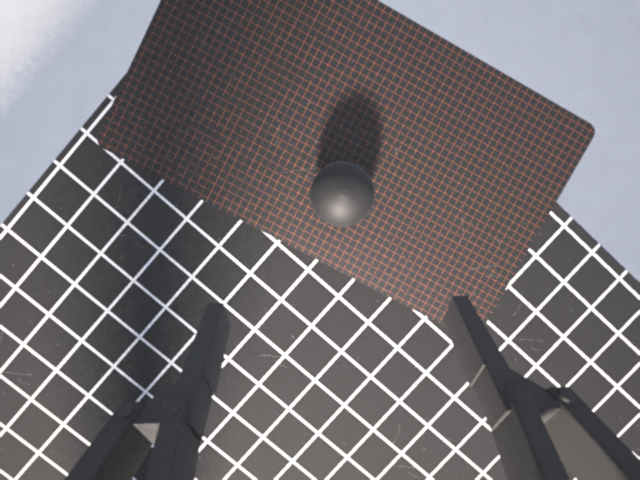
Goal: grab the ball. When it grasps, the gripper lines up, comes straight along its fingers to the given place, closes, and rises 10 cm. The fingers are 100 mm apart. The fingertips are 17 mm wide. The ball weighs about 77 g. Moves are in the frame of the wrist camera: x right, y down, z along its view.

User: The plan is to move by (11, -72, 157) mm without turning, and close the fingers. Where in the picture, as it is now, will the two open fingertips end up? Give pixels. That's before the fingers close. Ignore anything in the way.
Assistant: (288, 200) and (391, 197)

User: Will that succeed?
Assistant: Yes.

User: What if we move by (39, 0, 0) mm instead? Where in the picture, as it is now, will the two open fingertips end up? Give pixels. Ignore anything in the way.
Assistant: (314, 314) and (532, 308)

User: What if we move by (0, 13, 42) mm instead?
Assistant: (249, 319) and (418, 313)
